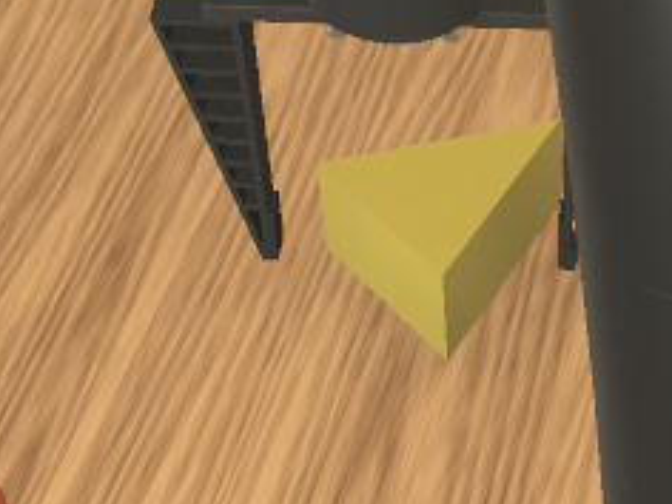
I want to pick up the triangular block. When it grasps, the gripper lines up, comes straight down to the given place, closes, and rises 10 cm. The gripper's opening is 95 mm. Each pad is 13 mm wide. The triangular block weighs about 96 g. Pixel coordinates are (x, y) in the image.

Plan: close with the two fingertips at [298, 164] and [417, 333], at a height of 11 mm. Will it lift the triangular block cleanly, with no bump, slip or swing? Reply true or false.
false
